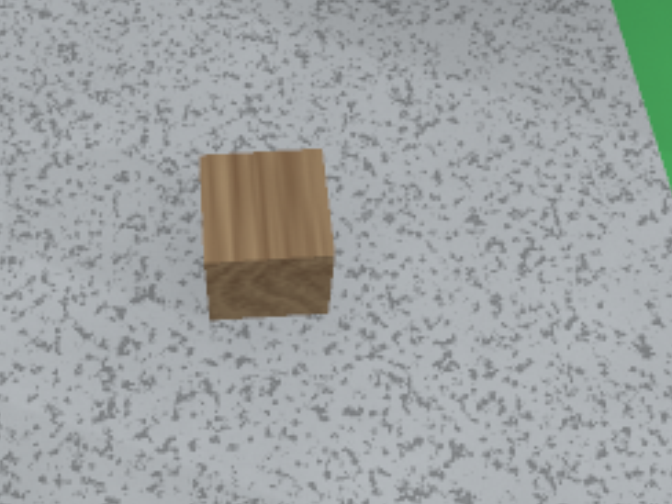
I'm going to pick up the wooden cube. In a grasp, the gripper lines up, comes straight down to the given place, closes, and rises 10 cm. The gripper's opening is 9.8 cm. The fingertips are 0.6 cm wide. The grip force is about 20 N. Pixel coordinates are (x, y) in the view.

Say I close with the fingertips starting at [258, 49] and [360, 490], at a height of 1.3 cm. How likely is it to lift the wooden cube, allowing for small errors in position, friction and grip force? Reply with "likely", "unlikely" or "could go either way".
likely
